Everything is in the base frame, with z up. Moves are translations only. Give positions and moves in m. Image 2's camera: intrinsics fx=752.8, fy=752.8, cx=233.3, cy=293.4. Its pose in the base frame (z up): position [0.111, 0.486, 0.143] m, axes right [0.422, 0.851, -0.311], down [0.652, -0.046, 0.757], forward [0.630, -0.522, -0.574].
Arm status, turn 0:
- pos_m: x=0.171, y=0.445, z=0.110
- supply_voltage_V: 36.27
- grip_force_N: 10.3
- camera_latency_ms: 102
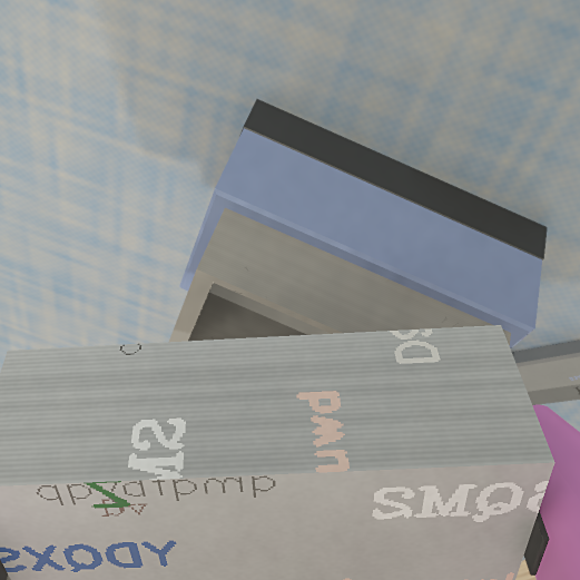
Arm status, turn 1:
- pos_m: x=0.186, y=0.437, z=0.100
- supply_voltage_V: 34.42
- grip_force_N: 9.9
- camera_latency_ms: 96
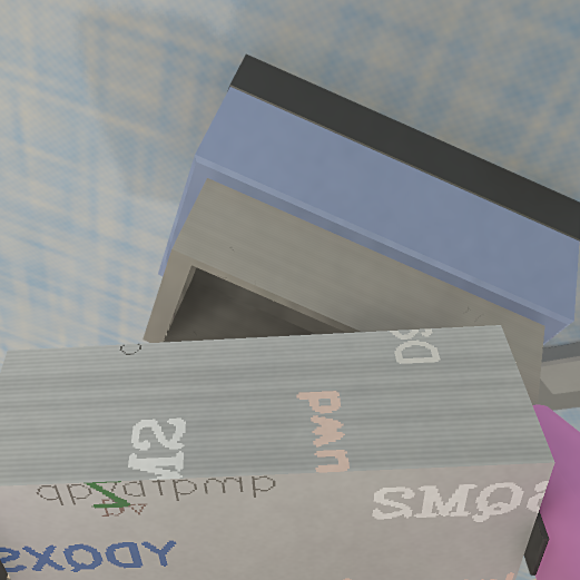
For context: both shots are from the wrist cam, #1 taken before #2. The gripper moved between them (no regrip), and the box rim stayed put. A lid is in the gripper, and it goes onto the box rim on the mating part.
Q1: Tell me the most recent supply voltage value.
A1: 34.42 V

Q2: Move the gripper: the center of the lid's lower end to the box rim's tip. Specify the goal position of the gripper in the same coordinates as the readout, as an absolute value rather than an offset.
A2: x=0.192, y=0.441, z=0.087

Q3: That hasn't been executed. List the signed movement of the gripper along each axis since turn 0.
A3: x=0.015, y=-0.008, z=-0.010
